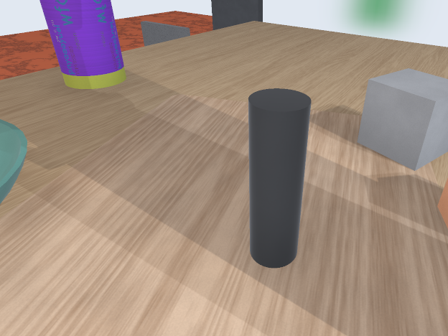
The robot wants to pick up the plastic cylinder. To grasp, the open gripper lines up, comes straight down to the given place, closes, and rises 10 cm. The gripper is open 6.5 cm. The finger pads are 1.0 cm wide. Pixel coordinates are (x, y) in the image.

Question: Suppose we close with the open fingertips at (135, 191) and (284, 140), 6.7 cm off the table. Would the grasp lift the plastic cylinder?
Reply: No
